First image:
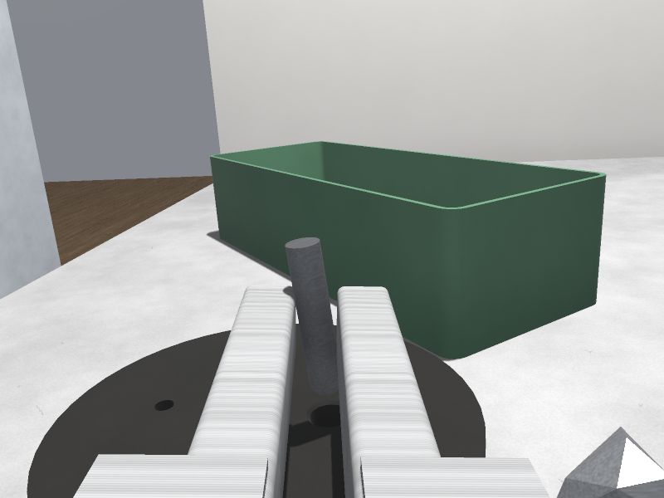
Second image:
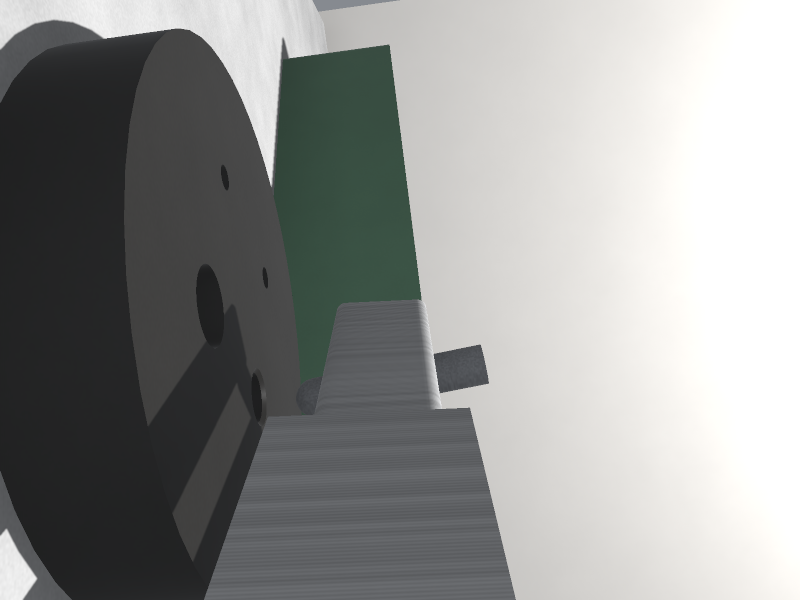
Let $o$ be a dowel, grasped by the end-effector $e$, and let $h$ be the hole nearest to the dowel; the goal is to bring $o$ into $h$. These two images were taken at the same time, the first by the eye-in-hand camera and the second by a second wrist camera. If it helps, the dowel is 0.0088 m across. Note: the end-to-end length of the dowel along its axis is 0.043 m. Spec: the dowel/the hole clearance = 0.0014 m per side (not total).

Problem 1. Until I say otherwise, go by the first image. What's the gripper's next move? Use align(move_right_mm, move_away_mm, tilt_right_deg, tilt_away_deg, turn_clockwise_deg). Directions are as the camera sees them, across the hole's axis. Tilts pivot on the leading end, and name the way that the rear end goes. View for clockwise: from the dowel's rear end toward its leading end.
align(0.2, 4.8, 5, 0, 0)
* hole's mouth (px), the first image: (330, 413)
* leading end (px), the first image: (327, 392)
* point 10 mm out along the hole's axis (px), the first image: (327, 381)
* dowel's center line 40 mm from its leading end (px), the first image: (304, 253)
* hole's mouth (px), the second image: (259, 397)
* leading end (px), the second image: (297, 401)
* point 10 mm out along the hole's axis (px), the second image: (301, 392)
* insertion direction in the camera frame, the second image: [-0.99, 0.12, 0.04]
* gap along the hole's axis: 9.6 mm
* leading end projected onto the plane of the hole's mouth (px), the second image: (255, 406)
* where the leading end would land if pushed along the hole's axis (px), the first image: (330, 422)
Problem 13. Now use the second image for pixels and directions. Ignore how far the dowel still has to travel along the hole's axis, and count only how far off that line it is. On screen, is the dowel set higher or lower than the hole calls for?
lower
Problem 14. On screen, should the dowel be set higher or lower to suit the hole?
higher
